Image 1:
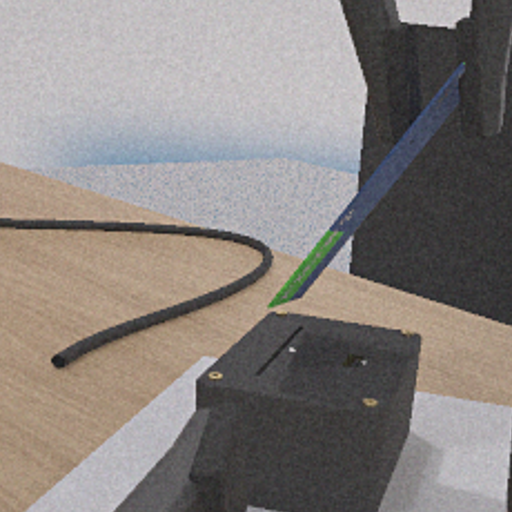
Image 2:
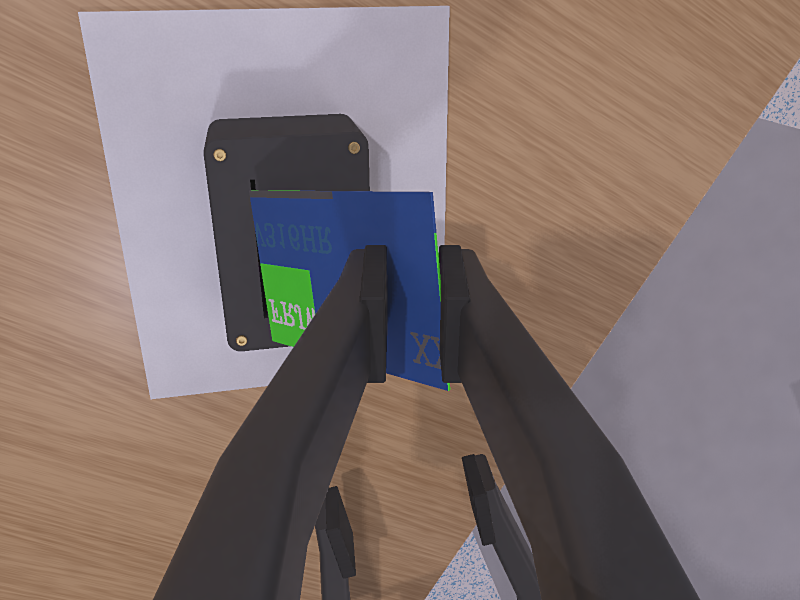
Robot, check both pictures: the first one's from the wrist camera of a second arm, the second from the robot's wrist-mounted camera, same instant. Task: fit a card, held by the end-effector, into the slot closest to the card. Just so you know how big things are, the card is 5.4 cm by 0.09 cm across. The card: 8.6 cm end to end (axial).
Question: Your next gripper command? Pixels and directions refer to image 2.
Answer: Tilt the card's back end 32° left and 14° away from the camera, pivoting on its tip. Then slide it straight in.
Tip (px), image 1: (285, 302)
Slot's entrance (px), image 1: (281, 349)
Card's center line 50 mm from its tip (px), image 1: (386, 176)
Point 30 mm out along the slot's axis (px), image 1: (287, 258)
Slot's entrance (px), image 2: (259, 251)
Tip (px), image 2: (261, 267)
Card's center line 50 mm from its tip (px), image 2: (353, 281)
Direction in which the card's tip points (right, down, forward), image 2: [-0.69, -0.12, 0.71]
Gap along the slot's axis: 15.8 mm
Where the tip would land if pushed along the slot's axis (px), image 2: (260, 251)
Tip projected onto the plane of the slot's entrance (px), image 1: (282, 349)
